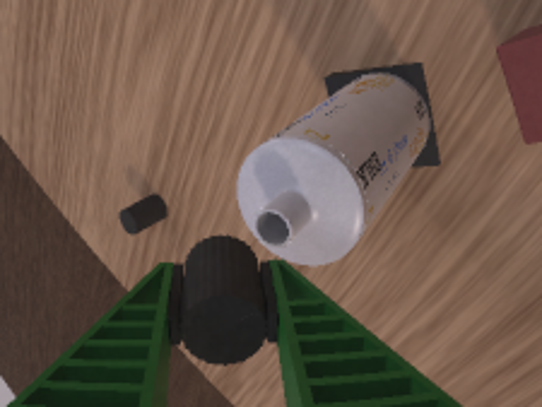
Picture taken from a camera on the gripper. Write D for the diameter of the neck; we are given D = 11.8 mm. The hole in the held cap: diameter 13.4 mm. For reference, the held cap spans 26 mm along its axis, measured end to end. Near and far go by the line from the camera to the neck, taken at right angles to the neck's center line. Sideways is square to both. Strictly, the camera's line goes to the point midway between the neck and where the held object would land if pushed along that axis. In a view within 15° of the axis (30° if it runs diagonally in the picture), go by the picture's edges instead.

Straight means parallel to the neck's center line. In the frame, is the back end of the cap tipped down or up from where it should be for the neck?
down

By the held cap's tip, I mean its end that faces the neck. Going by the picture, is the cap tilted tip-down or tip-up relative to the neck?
tip-up

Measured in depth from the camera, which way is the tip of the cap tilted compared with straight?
Away from the camera

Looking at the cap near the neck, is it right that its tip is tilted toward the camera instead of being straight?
No

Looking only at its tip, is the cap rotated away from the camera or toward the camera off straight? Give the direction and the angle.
Away from the camera, 25°

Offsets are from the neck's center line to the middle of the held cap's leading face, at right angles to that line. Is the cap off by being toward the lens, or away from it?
Away from the lens, 3 mm.
